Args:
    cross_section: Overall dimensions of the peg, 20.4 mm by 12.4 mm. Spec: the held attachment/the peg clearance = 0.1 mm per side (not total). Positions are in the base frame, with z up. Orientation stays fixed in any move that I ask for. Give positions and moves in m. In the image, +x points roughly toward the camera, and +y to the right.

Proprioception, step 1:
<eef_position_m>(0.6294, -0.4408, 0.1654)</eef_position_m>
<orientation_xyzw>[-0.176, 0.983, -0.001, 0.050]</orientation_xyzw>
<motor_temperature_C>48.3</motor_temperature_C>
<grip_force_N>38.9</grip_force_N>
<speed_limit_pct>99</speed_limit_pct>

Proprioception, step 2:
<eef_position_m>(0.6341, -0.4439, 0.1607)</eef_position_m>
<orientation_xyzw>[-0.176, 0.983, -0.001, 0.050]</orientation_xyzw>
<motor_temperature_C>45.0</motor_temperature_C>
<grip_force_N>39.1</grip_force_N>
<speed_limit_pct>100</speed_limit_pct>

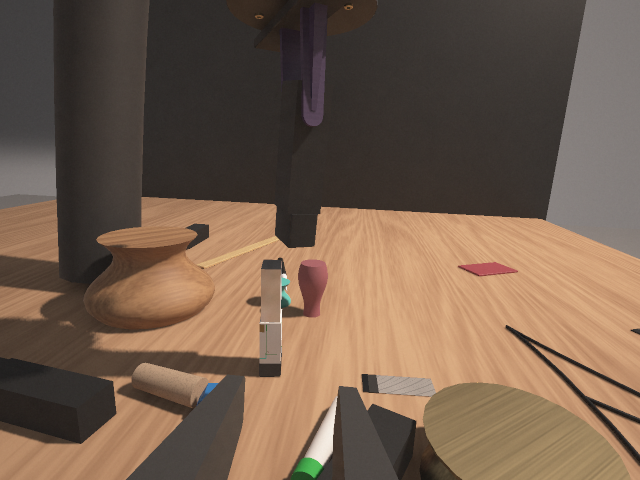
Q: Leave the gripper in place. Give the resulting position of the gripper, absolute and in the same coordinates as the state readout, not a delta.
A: (0.6341, -0.4439, 0.1607)

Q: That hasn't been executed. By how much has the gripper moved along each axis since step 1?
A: (0.0047, -0.0031, -0.0047)
